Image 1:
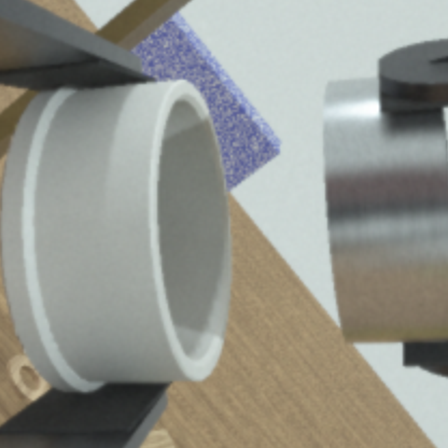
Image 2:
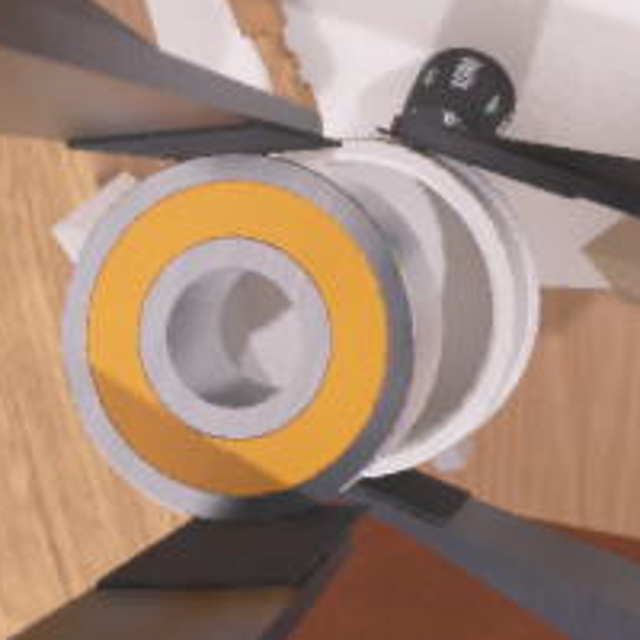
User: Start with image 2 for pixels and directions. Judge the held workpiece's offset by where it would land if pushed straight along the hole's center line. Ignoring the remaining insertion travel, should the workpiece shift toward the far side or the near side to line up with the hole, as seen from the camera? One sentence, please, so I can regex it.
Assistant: It should shift toward the near side.
